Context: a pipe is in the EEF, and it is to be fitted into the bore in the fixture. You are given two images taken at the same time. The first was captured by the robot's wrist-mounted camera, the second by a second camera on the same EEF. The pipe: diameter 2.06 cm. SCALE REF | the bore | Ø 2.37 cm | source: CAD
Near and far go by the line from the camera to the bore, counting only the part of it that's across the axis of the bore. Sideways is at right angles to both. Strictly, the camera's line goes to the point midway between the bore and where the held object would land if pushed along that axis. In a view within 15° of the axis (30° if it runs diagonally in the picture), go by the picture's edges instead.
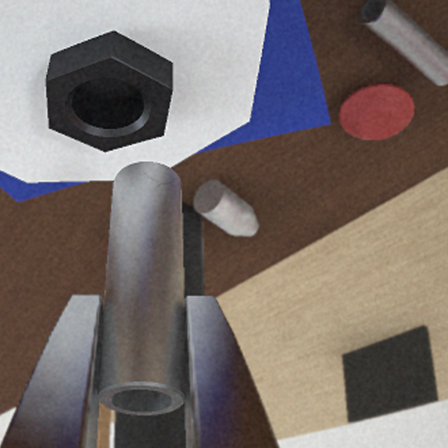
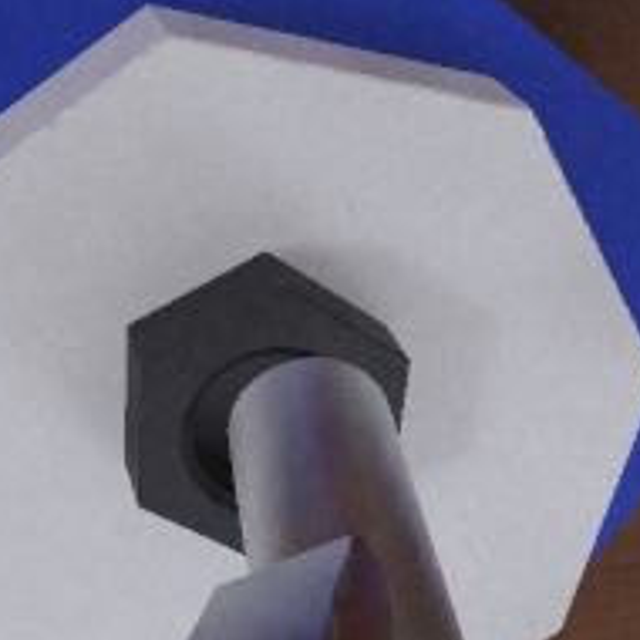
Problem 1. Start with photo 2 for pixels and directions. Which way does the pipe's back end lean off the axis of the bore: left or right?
left
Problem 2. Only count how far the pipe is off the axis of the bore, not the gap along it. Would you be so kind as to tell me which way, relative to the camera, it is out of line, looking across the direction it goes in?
Toward the camera
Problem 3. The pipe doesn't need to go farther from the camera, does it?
Yes, it does.
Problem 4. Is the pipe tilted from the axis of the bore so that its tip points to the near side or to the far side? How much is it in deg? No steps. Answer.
1° to the near side
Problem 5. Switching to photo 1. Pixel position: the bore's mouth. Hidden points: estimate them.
(107,109)
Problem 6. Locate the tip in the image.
(147,185)
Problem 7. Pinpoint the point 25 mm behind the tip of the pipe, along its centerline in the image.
(145,251)
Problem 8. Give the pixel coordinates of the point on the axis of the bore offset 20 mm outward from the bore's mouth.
(103,156)
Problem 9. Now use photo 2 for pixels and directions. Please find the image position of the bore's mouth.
(274,435)
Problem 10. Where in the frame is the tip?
(310,430)
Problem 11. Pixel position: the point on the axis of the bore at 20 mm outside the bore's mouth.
(307,505)
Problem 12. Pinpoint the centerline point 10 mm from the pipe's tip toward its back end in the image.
(321,476)
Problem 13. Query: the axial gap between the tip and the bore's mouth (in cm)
2.62
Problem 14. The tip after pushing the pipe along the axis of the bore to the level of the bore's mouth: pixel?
(263,342)
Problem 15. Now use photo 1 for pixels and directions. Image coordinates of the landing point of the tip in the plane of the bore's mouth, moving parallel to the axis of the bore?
(149,123)
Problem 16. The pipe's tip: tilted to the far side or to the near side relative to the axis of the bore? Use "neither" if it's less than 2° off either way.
far side
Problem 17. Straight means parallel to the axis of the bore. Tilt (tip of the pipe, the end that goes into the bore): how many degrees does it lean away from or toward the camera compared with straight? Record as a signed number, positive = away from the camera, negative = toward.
8°
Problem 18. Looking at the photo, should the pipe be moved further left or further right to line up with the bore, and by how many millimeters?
Further left, 13.7 mm
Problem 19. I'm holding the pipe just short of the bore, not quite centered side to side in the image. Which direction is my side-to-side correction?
Leftward.
